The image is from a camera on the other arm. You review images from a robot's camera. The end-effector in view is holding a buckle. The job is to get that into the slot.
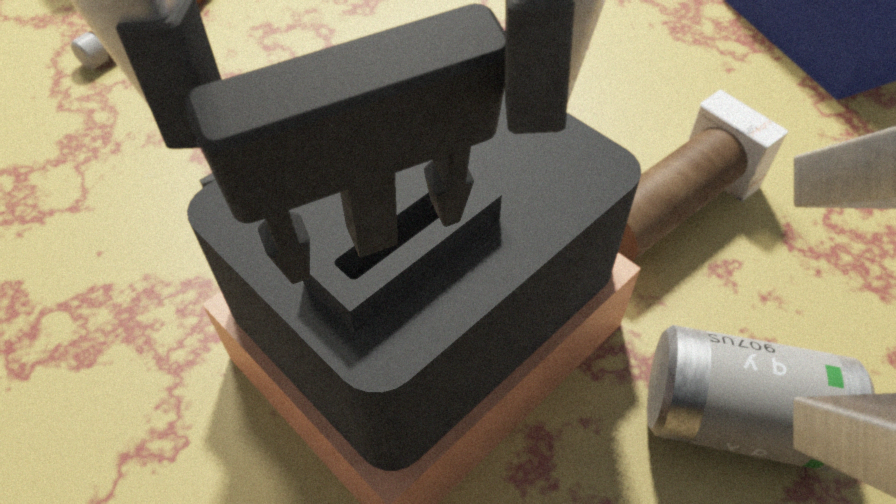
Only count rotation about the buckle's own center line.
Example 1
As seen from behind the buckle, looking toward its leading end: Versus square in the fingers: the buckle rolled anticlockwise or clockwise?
anticlockwise
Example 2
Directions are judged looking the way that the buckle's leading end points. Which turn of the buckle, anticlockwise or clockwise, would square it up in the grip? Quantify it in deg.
23° clockwise
